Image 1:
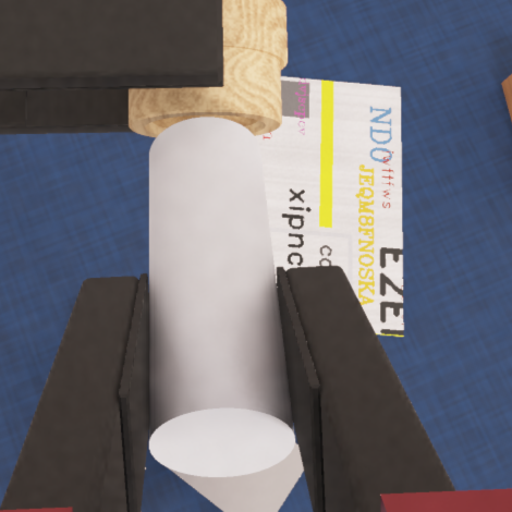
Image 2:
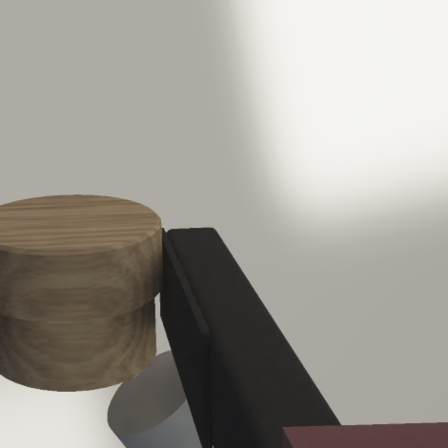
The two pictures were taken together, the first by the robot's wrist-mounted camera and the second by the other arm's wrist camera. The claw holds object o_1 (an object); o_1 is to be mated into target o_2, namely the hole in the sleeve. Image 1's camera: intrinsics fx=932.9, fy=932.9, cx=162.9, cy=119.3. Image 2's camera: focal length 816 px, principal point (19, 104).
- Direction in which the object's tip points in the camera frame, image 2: [-0.61, -0.78, -0.14]
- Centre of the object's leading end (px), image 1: (204, 157)
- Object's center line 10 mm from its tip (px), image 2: (185, 431)
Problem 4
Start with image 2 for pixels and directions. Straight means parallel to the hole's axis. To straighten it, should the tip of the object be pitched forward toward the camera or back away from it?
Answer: The tip should be pitched back away from the camera.
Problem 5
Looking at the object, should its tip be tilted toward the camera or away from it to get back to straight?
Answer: away
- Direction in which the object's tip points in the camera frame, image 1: [-0.01, -0.70, 0.72]
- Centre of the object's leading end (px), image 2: (152, 390)
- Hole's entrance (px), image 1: (205, 127)
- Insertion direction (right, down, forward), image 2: [-0.06, -0.99, -0.16]
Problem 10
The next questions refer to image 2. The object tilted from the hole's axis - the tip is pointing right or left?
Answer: Left
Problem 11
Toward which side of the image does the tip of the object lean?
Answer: Left
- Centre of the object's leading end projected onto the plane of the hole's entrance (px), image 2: (151, 347)
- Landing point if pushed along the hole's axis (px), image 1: (204, 112)
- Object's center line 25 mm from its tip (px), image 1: (211, 271)
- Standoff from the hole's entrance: 8.2 mm
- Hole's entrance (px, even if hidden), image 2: (71, 350)
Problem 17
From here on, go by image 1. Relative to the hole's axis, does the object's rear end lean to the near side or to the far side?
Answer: Near side
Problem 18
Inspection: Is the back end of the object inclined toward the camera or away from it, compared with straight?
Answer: The back end is inclined 34° toward the camera.
